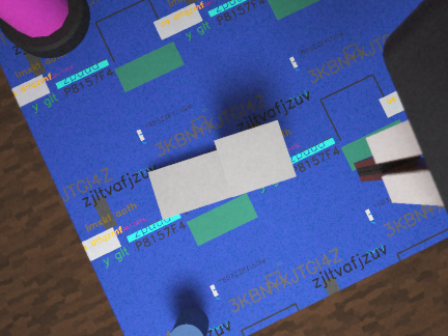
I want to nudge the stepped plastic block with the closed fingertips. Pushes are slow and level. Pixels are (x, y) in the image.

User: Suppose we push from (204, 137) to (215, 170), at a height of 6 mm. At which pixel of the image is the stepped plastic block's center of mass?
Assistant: (242, 166)

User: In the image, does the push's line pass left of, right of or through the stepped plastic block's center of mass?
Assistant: Left of it

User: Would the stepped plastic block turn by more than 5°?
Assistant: Yes.
